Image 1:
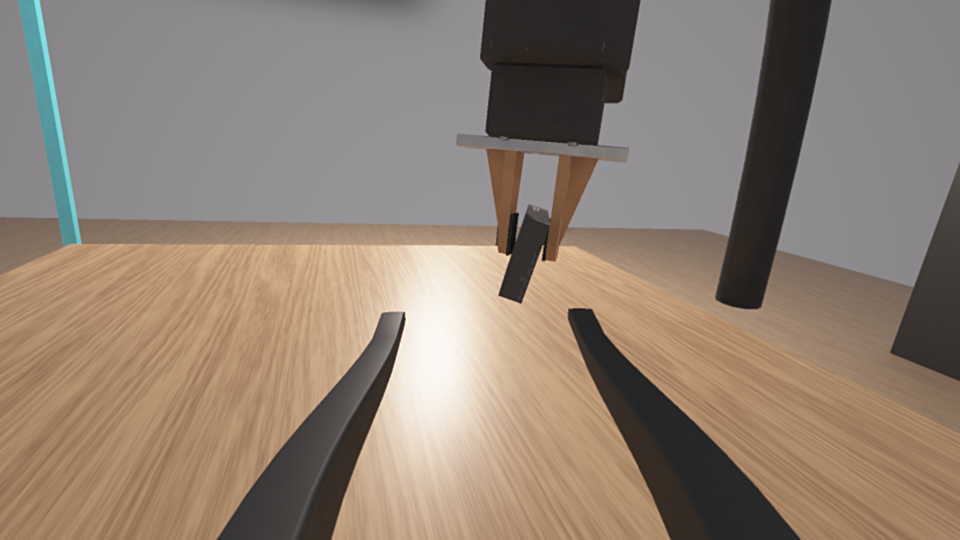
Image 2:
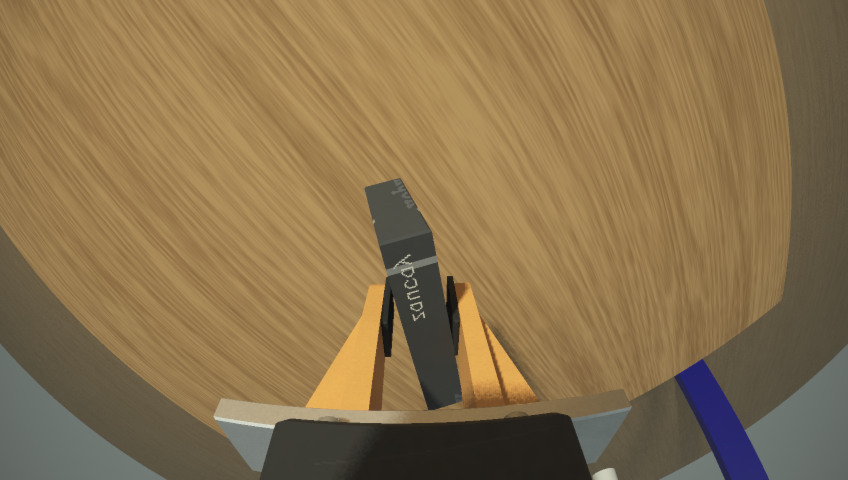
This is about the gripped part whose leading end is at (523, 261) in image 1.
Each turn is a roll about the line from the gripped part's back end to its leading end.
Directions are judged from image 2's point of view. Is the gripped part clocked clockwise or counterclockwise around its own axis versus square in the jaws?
counterclockwise

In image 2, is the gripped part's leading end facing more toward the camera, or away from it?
away
